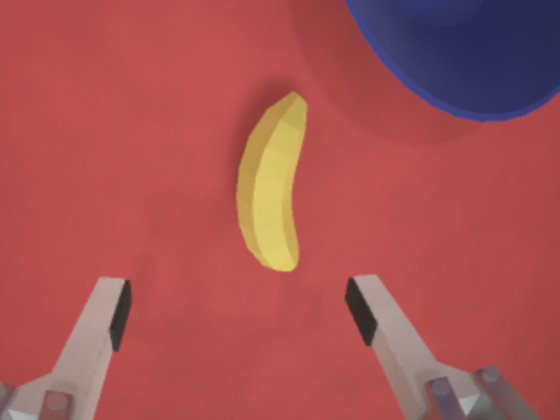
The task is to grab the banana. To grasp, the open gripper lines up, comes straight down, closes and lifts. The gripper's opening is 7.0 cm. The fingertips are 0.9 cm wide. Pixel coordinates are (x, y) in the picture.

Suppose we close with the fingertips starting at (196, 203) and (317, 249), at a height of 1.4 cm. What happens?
It slips out of the fingers as they lift.
